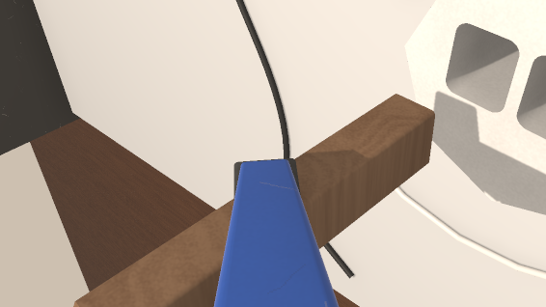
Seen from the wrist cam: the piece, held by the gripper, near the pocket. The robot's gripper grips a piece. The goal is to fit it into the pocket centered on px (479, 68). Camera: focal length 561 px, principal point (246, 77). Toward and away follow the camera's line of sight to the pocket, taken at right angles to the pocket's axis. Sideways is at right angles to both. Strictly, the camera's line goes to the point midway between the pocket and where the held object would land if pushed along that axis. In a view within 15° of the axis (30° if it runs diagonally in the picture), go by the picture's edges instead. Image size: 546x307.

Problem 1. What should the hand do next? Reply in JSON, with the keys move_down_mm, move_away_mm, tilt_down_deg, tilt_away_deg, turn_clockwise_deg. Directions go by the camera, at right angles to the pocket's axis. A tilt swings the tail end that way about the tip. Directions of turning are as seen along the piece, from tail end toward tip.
{"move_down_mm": -2.3, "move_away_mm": -13.9, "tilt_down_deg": 0, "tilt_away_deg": 0, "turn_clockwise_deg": 4}
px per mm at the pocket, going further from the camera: 3.4
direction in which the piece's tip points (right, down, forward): [0.76, -0.39, 0.52]
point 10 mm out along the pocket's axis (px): (456, 85)
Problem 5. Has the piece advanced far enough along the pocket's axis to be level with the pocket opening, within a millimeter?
no
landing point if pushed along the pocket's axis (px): (449, 101)
